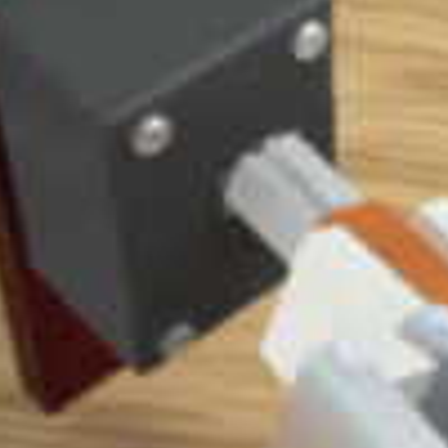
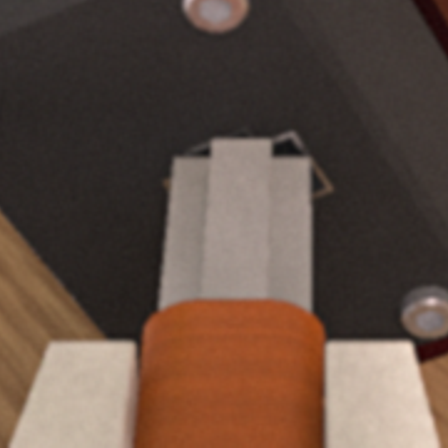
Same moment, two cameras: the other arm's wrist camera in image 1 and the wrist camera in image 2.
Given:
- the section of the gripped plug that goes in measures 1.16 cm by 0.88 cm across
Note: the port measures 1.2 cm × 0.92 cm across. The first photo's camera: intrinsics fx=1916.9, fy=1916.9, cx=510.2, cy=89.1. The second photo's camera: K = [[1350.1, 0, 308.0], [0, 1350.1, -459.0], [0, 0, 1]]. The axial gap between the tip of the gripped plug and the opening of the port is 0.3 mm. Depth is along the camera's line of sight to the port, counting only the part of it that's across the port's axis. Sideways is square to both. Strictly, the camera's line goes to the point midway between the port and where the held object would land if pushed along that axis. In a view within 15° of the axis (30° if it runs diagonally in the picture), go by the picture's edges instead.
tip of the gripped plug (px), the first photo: x=264, y=168
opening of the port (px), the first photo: x=263, y=172
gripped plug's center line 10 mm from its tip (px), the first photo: x=312, y=217
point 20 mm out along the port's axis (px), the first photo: x=364, y=263
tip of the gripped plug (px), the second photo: x=243, y=181
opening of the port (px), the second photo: x=248, y=185
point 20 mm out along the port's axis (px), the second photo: x=239, y=413
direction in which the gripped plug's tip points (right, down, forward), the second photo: [0.00, -0.45, 0.89]
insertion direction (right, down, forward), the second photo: [-0.01, -0.40, 0.92]
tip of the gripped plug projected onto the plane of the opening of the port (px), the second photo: x=243, y=178
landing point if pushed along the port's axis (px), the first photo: x=262, y=167
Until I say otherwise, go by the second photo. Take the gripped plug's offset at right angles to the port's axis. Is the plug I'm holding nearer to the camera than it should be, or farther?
It's nearer than it should be.
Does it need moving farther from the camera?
Yes.
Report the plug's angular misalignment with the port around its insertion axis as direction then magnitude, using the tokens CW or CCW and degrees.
CW 27
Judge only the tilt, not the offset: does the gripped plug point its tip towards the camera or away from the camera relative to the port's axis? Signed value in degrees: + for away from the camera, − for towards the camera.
-3
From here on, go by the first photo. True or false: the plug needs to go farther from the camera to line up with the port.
True
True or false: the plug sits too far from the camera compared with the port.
False
